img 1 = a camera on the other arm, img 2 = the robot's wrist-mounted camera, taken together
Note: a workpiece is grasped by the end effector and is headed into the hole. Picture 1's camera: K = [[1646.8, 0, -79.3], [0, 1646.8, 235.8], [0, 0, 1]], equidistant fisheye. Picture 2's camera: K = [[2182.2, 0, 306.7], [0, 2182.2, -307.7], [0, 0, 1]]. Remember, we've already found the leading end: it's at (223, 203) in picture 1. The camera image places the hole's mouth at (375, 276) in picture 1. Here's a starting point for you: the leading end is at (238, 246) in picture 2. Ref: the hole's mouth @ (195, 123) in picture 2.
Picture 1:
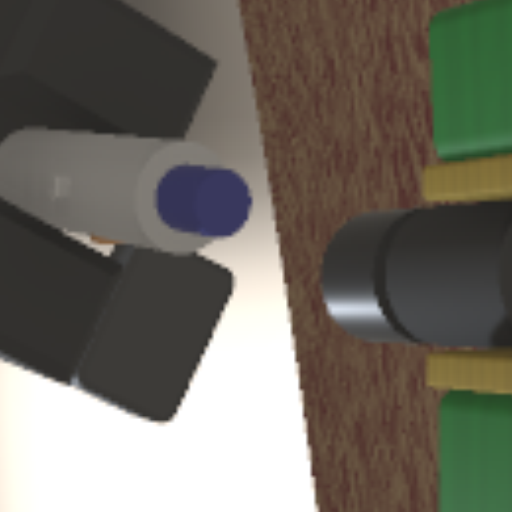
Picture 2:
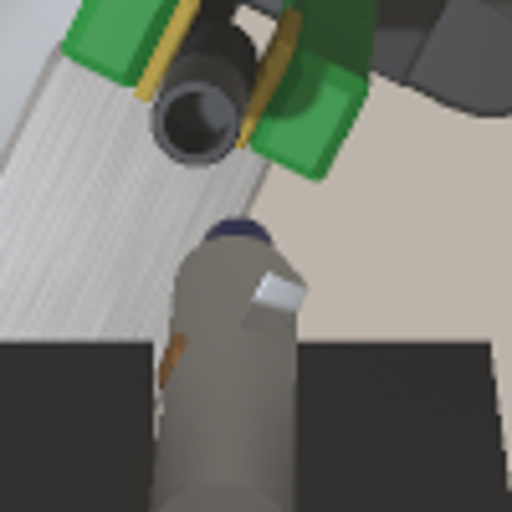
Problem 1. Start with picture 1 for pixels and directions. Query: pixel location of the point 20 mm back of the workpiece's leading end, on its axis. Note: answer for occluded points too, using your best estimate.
(113, 187)
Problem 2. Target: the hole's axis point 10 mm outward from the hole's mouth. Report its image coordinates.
(310, 277)
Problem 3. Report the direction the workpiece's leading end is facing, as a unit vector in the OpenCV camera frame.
[0.38, 0.10, -0.92]
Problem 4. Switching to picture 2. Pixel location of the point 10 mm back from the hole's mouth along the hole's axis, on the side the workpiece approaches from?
(184, 156)
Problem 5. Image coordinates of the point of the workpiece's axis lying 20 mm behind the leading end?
(230, 386)
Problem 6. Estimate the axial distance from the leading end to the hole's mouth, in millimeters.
29.6
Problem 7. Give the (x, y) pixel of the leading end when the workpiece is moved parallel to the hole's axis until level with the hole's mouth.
(263, 137)
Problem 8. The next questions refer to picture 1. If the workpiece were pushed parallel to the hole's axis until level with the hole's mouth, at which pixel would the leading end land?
(395, 183)
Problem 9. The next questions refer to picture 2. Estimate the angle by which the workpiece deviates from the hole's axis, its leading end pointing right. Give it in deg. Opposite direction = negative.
-6
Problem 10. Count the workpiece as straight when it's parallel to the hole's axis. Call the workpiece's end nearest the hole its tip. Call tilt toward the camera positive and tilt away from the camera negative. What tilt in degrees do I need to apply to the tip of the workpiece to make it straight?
-9°
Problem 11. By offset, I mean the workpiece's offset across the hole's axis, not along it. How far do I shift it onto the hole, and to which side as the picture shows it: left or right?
6.8 mm to the left
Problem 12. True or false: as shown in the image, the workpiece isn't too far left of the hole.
True
